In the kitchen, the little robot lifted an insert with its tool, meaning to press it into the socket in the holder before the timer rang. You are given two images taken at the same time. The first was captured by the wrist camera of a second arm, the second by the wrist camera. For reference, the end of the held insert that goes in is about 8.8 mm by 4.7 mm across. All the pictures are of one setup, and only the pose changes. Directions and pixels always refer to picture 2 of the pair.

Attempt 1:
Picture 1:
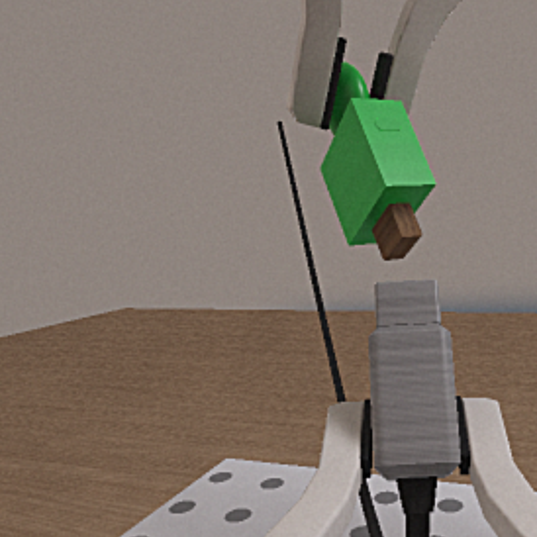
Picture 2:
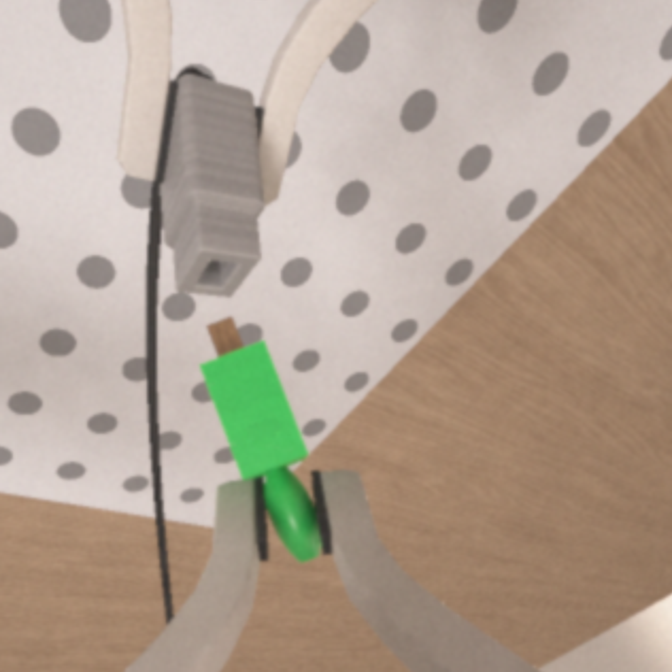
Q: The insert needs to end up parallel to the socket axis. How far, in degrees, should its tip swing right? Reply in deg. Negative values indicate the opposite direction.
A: 16
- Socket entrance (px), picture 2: [217, 276]
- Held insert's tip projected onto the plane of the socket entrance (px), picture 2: [217, 276]
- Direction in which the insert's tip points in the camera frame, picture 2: [-0.36, -0.93, 0.08]

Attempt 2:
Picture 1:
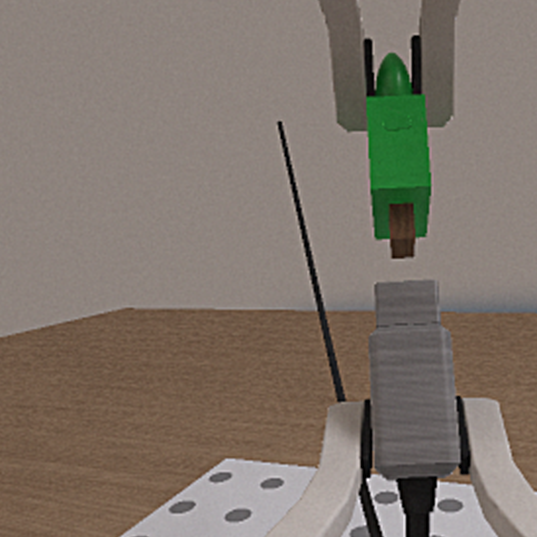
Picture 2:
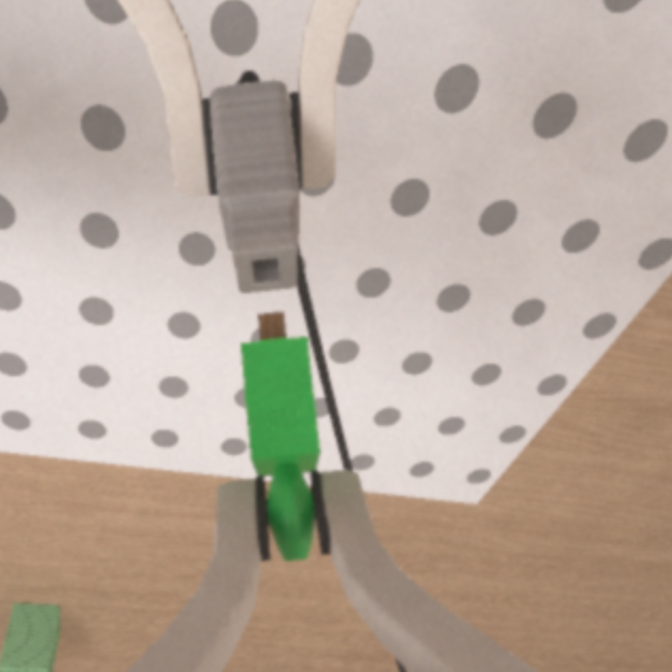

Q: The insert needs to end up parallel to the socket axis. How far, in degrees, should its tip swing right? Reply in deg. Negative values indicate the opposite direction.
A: 0
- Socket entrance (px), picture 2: [266, 272]
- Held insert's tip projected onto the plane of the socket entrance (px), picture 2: [266, 272]
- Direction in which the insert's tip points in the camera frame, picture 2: [-0.09, -0.98, 0.20]

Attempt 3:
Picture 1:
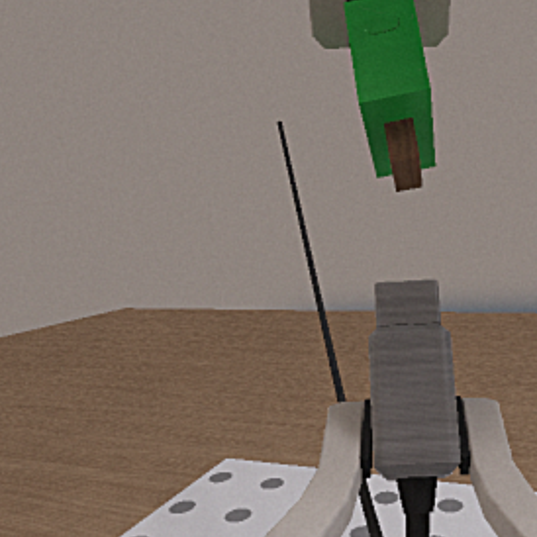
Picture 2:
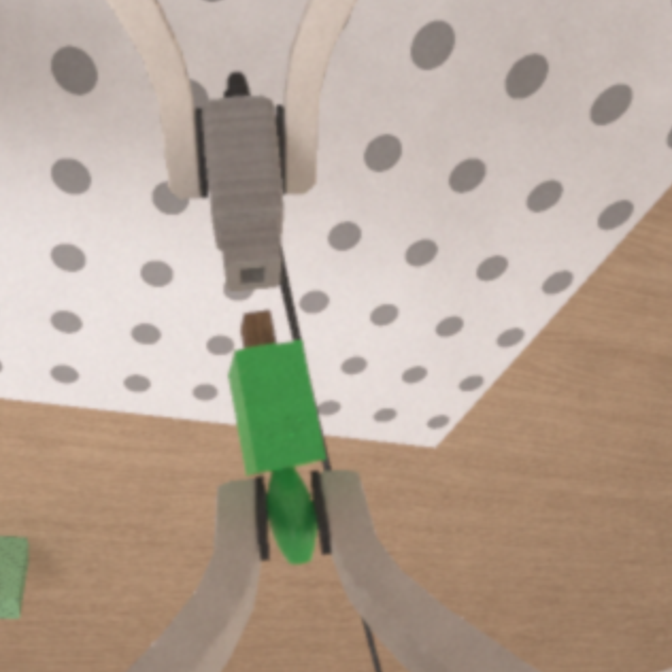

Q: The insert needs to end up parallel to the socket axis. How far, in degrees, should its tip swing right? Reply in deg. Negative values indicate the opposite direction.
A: 5
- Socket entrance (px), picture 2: [252, 277]
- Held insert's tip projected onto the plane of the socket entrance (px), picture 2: [247, 240]
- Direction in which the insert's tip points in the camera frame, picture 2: [-0.18, -0.98, 0.06]

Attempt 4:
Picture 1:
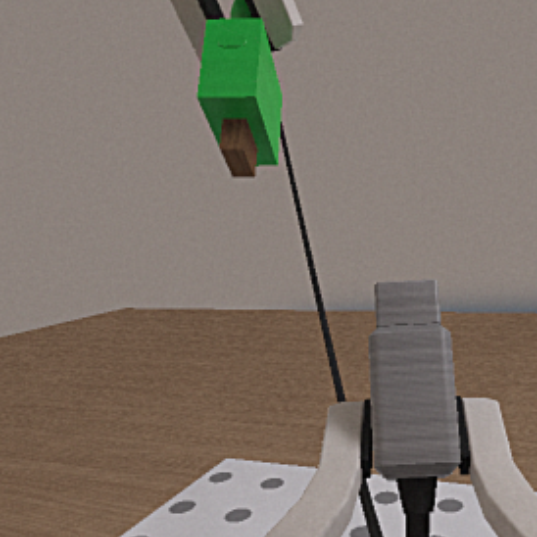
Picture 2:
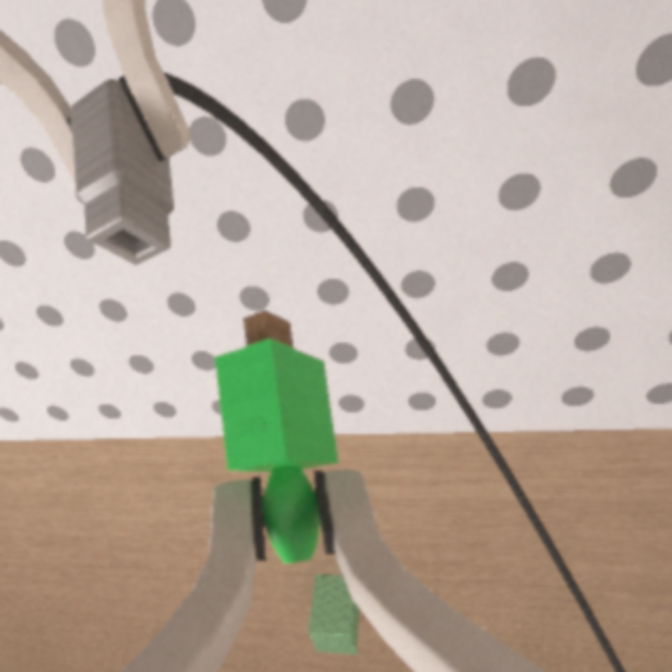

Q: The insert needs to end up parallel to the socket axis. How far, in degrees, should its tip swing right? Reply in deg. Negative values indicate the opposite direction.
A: 1
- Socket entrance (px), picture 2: [130, 244]
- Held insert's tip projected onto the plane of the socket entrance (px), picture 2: [248, 175]
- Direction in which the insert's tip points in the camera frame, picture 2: [-0.12, -0.98, 0.13]

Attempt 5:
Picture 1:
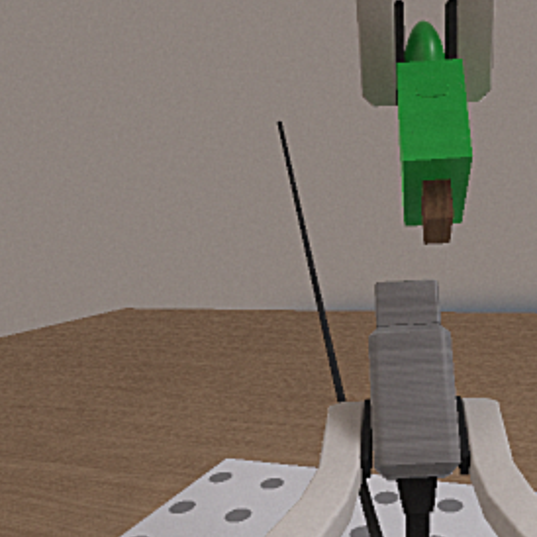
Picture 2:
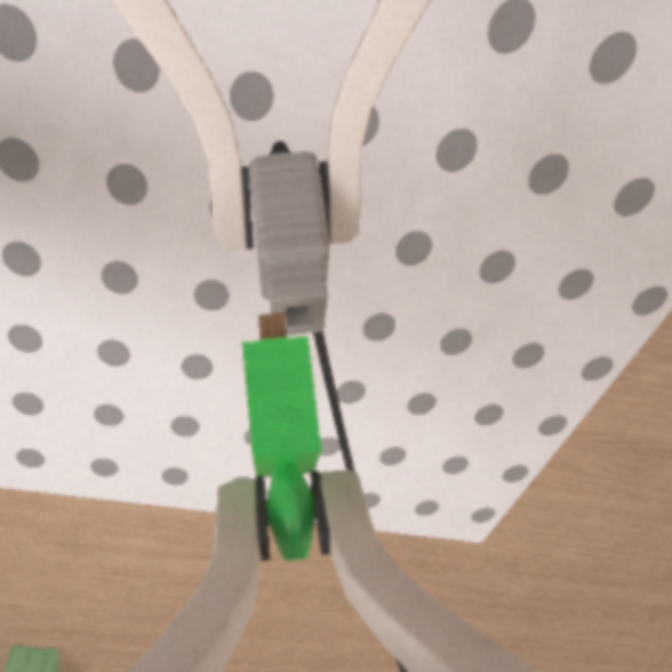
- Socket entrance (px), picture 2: [298, 318]
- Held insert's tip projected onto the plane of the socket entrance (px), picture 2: [268, 290]
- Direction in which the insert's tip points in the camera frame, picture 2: [-0.09, -0.97, 0.22]

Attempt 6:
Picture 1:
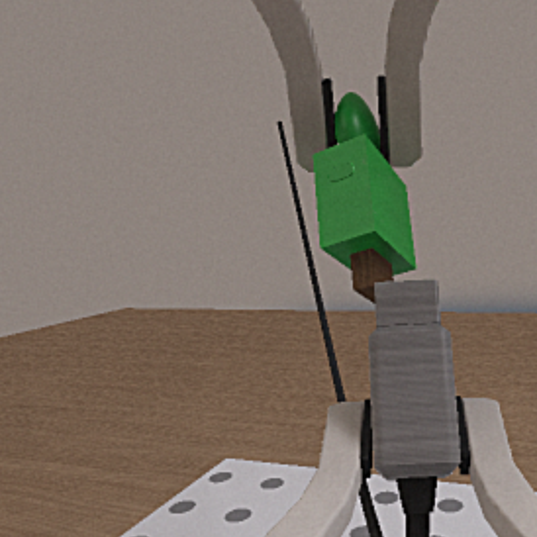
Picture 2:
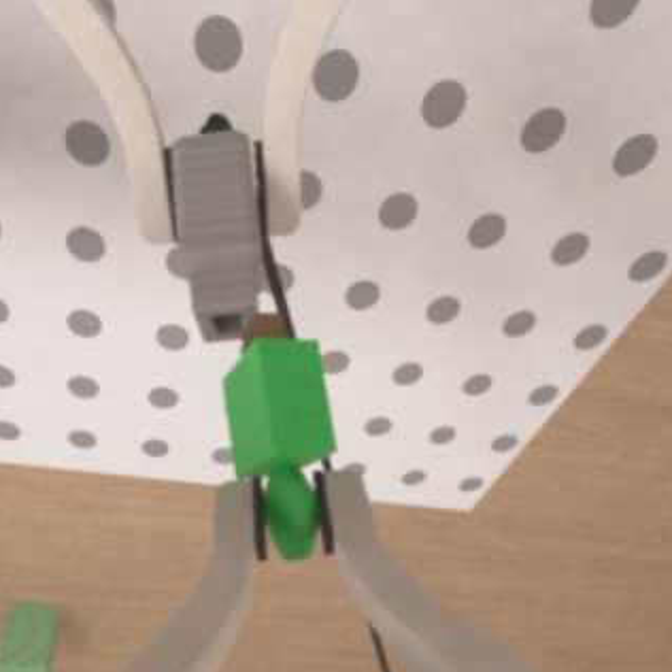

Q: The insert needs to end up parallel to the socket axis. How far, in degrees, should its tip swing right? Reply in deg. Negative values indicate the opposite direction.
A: 3
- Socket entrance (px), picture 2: [229, 325]
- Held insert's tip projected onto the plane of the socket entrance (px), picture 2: [260, 321]
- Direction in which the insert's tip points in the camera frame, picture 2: [-0.15, -0.97, 0.19]
